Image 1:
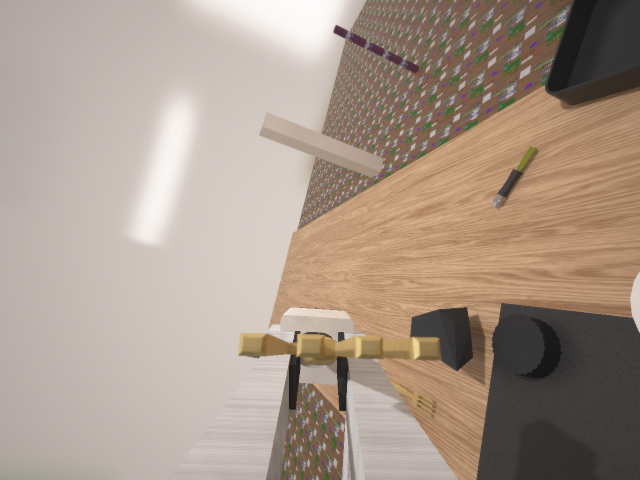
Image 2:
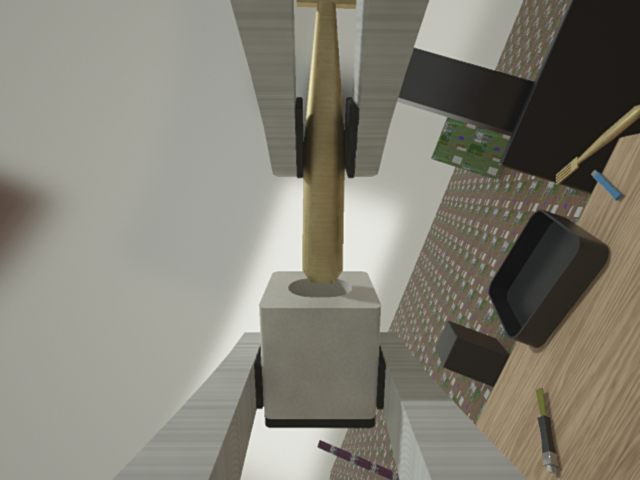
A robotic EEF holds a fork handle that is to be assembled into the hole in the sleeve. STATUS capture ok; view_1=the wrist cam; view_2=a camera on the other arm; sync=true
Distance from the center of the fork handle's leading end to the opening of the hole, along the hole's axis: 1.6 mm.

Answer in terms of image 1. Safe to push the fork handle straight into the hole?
Not yet. Swing the fork handle's rear end 13° down in the image, pivoting on its leading end. Twist it 2° clockwise, as seen from its rear end. Then slide it straight in.
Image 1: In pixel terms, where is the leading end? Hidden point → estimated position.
(317, 351)
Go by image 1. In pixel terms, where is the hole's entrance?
(315, 349)
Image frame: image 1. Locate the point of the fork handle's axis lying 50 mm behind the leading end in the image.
(319, 350)
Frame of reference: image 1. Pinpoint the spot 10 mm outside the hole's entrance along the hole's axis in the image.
(315, 355)
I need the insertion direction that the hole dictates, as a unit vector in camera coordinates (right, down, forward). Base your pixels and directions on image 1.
[0.00, 0.11, 0.99]
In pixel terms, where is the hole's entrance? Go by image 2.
(320, 286)
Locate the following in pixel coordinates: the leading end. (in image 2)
(322, 282)
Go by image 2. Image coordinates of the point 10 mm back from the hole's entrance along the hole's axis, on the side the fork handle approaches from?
(320, 256)
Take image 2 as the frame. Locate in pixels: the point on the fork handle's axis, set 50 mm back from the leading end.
(324, 123)
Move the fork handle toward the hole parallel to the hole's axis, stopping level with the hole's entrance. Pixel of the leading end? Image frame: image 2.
(322, 287)
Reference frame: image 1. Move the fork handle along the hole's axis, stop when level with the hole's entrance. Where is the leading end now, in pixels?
(317, 350)
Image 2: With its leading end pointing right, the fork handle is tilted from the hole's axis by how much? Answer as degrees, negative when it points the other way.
-1
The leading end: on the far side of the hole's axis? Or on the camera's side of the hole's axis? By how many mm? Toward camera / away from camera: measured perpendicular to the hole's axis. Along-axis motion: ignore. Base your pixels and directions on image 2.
camera's side, 0.1 mm
